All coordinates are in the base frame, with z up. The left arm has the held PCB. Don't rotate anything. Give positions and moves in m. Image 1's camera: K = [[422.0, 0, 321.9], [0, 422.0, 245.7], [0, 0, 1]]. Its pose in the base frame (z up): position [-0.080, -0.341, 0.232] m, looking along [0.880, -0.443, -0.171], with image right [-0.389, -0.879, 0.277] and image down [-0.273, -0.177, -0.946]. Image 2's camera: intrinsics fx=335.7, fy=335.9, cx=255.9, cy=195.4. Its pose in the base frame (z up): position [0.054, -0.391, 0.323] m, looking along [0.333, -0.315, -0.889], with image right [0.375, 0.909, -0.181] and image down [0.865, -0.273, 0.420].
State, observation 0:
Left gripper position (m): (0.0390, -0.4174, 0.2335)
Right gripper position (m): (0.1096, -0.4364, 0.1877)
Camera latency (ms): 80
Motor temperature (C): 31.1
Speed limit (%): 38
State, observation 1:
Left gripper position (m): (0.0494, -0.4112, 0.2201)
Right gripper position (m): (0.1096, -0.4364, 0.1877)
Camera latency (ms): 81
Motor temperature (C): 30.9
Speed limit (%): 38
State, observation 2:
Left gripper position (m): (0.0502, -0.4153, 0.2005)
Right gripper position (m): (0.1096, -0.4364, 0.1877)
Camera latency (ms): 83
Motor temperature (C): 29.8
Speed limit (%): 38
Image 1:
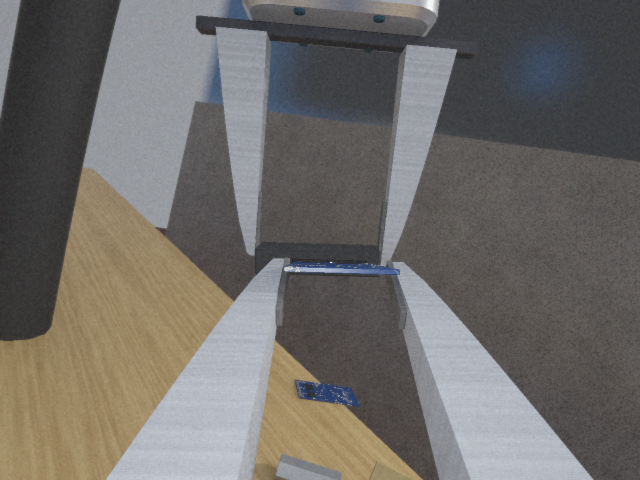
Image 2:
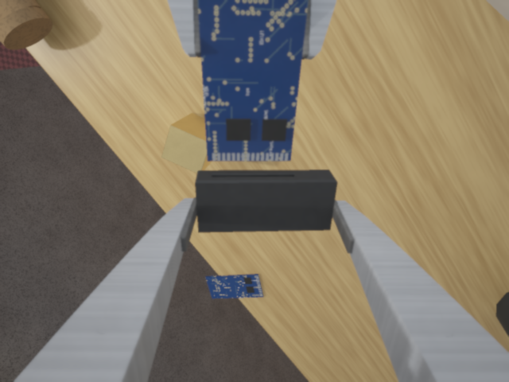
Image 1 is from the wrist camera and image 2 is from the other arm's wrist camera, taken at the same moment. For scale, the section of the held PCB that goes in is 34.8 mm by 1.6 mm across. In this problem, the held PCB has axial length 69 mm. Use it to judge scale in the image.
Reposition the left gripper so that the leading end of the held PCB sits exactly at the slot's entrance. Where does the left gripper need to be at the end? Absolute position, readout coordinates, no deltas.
(0.0573, -0.4166, 0.1990)

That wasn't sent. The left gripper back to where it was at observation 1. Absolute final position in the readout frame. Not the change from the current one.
(0.0494, -0.4112, 0.2201)
